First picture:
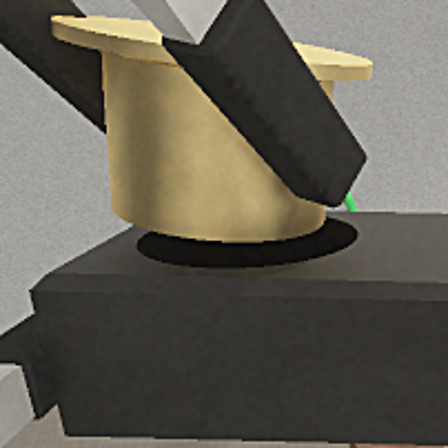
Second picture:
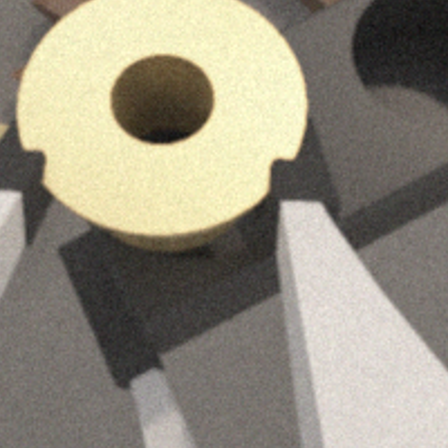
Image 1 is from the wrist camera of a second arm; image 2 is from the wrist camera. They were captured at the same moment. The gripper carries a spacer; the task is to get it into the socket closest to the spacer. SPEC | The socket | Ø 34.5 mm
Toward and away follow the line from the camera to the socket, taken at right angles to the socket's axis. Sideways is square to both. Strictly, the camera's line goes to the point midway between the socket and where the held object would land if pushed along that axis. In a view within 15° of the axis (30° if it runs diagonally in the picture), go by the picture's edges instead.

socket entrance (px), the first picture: (251, 236)
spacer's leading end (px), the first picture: (222, 209)
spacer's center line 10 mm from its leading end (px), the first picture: (223, 147)
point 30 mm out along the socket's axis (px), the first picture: (229, 33)
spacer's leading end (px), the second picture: (168, 167)
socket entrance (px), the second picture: (199, 171)
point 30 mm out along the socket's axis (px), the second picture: (176, 99)
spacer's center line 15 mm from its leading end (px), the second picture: (165, 130)
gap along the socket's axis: 3.7 mm
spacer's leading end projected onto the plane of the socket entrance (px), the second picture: (171, 174)
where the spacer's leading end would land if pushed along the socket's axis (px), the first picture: (225, 232)

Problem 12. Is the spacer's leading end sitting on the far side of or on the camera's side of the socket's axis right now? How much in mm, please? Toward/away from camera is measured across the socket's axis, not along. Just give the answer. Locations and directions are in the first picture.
3.7 mm to the far side

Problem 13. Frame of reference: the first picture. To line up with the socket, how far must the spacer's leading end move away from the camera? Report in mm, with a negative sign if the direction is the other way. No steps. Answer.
-3.7

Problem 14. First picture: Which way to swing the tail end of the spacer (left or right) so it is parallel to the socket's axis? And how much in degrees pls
7 degrees left

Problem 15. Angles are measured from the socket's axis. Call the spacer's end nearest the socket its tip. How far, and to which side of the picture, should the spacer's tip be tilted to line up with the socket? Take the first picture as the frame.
7° to the right

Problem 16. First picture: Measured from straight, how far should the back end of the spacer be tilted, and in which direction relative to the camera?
3°, away from the camera
